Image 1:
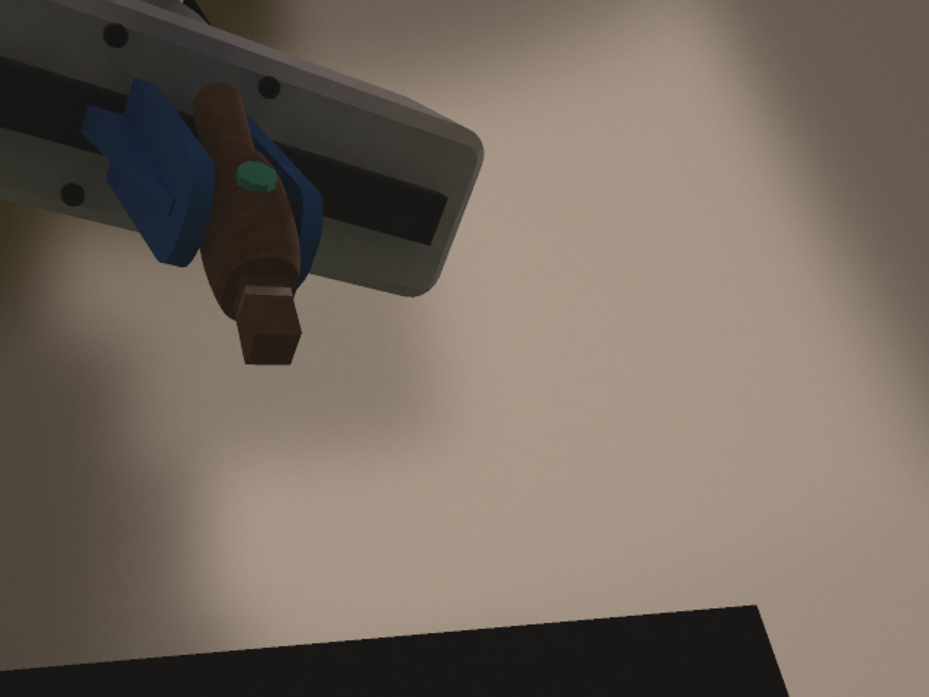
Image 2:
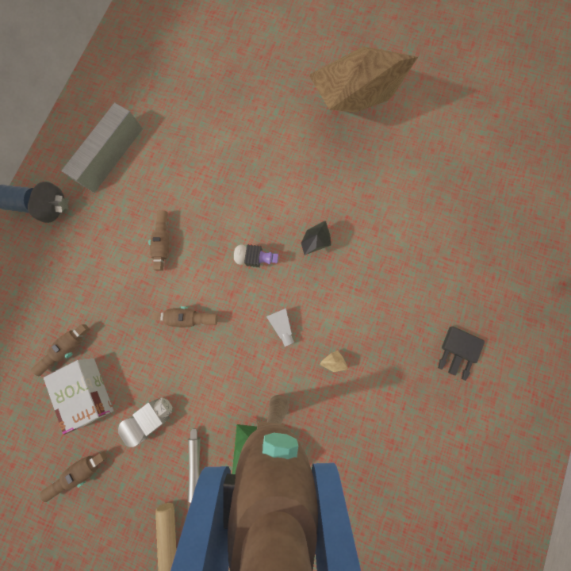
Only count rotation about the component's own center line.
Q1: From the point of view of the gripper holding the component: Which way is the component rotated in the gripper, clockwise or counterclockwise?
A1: clockwise

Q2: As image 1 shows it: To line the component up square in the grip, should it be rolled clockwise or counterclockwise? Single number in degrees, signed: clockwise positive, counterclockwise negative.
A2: 10
